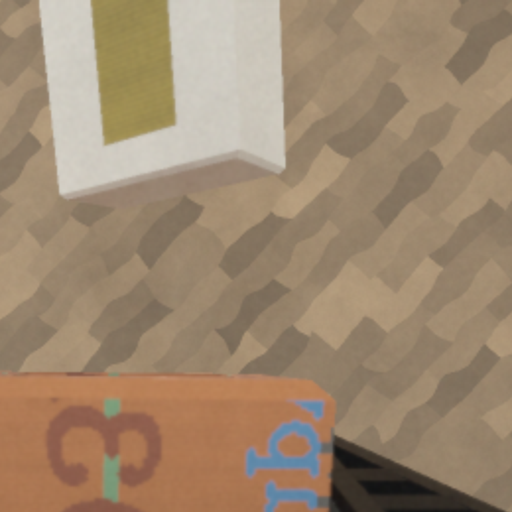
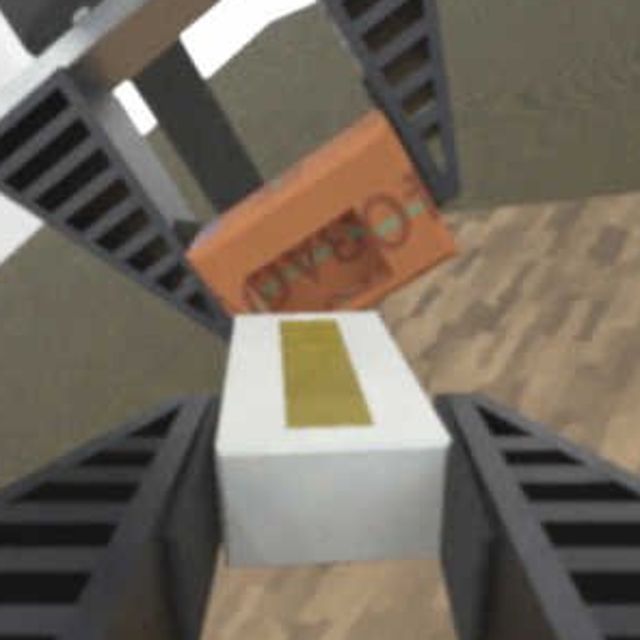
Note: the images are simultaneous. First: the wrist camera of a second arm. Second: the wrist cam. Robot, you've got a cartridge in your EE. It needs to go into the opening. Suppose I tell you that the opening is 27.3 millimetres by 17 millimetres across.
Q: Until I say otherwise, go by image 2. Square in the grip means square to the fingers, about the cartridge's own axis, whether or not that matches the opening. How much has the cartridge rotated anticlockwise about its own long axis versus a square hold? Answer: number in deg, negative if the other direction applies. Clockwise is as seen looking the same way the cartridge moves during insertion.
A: 0

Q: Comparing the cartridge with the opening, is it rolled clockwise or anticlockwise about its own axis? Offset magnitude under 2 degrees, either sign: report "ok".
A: Clockwise

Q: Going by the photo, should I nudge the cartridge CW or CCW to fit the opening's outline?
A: Nudge it 33° CCW.

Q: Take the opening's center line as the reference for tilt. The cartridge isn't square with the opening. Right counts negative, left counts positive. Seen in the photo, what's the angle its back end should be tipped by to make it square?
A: 4°

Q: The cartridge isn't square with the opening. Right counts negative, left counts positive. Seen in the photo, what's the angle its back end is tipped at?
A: -4°

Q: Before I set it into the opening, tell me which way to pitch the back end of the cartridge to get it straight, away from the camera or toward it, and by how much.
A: Away from the camera by 6°

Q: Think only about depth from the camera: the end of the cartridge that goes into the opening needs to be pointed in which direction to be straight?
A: Toward the camera

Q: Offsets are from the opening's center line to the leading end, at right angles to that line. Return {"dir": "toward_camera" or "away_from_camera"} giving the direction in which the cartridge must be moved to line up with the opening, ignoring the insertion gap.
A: {"dir": "toward_camera"}

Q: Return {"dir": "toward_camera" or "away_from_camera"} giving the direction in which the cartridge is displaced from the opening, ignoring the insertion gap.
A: {"dir": "away_from_camera"}

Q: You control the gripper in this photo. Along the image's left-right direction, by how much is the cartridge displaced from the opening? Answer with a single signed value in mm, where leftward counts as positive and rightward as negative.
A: +2.5 mm

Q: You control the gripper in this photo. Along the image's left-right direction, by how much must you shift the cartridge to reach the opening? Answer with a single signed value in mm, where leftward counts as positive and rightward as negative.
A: -2.5 mm
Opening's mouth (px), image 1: [122, 374]
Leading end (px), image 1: [171, 187]
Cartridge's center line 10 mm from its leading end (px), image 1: [165, 104]
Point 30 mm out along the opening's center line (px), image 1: [126, 130]
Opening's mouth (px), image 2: [319, 276]
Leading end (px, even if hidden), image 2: [306, 352]
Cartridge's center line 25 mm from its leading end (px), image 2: [315, 400]
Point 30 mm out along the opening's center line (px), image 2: [320, 326]
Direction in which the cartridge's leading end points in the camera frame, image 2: [-0.07, -0.38, 0.92]
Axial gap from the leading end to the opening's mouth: 24.5 mm
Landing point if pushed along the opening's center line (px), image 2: [307, 309]
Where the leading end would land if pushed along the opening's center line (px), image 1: [166, 374]

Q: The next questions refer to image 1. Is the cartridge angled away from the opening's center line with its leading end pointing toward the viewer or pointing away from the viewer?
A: Away

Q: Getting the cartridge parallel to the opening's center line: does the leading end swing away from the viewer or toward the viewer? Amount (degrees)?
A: Toward, 3 degrees

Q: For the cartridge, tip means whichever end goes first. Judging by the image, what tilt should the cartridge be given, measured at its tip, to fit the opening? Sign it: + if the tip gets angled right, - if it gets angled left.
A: -6°

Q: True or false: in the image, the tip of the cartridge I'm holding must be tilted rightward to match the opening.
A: False
